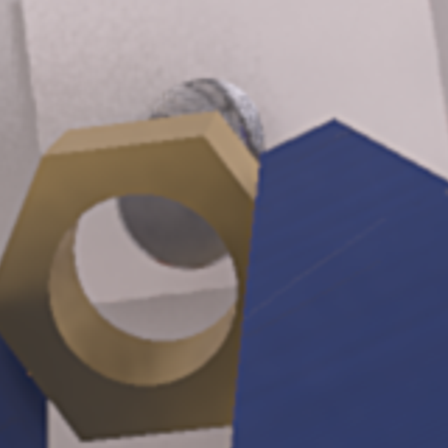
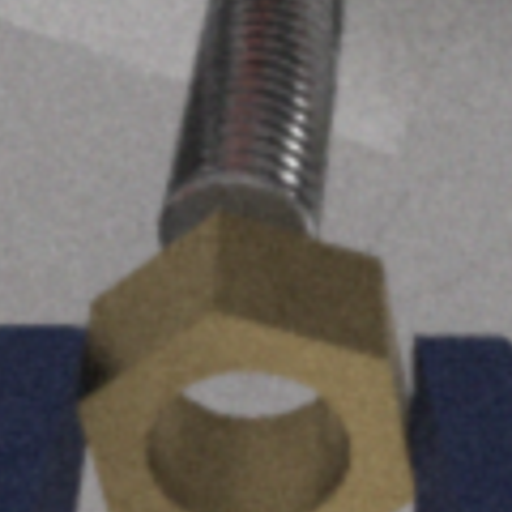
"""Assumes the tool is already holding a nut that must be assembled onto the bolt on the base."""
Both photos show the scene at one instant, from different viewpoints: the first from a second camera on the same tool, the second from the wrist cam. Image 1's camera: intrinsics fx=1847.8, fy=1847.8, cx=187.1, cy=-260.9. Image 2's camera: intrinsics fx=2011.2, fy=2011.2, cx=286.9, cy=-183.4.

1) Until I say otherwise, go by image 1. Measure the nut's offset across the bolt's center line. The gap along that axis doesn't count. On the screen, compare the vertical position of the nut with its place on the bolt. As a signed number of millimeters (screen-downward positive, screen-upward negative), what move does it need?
-2.3 mm

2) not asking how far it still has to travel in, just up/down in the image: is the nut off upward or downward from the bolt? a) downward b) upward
a

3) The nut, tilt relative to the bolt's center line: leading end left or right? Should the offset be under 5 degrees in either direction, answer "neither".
neither

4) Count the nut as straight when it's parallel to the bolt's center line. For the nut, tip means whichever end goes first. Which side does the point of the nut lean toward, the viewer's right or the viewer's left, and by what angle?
The viewer's right, 3.5°

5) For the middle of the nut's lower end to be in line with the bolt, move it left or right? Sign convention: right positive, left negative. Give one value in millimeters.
1.4

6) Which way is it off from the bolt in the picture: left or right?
Left

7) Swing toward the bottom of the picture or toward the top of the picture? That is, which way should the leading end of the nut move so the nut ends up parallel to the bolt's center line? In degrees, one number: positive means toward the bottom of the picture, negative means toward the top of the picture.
3.6
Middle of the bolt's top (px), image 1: [187, 196]
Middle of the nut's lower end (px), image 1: [160, 252]
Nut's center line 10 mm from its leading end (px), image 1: [142, 288]
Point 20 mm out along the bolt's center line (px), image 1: [174, 239]
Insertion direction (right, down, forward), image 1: [0.05, 0.10, 0.99]
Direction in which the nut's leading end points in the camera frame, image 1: [0.11, 0.03, 0.99]
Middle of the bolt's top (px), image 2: [236, 243]
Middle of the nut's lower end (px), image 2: [251, 343]
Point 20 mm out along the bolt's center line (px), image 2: [202, 446]
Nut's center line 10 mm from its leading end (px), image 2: [248, 450]
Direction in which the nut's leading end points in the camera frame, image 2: [0.00, -0.43, 0.90]
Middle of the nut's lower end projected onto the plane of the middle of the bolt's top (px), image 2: [268, 230]
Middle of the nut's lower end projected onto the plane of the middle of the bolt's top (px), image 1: [169, 225]

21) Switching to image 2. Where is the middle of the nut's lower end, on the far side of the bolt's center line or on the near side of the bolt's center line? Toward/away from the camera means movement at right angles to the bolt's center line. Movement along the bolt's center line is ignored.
Near side

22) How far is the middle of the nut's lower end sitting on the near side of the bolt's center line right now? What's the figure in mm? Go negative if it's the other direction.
1.7
